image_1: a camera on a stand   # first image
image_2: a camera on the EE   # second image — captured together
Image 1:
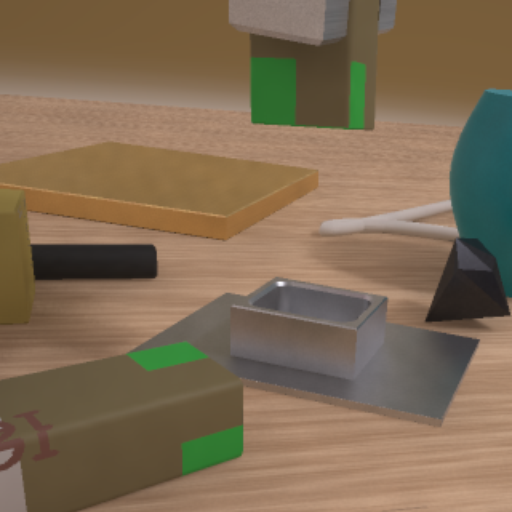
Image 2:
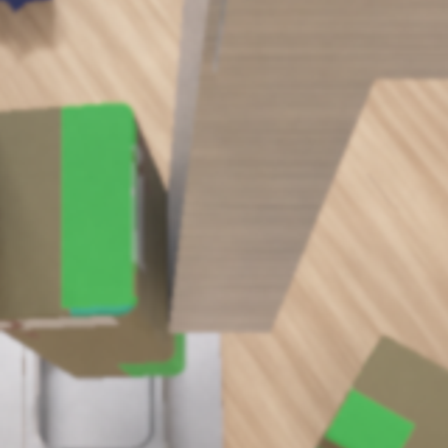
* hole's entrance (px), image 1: (313, 300)
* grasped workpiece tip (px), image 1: (314, 127)
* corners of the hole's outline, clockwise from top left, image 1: (247, 303), (281, 280), (374, 297), (349, 322)
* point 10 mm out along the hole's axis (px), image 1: (314, 264)
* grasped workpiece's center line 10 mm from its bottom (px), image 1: (314, 80)
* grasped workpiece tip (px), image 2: (126, 299)
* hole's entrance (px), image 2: (93, 376)
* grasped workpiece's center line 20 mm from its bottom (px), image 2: (101, 269)
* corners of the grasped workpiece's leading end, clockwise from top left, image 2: (67, 226), (183, 219), (187, 376), (68, 380)
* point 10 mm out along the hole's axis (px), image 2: (87, 365)
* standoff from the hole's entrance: 46.1 mm
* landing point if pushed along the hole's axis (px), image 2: (144, 366)
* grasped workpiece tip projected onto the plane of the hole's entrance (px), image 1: (305, 313)
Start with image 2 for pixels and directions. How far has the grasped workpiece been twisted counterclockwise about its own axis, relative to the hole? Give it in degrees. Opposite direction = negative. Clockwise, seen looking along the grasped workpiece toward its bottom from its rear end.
0
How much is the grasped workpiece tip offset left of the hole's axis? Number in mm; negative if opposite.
-10.1
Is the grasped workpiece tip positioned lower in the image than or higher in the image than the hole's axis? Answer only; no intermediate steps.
higher
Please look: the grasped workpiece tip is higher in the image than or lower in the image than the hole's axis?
higher
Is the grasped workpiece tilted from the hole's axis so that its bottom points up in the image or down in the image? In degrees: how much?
4 degrees up
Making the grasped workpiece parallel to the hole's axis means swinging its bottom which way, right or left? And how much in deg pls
5 degrees left
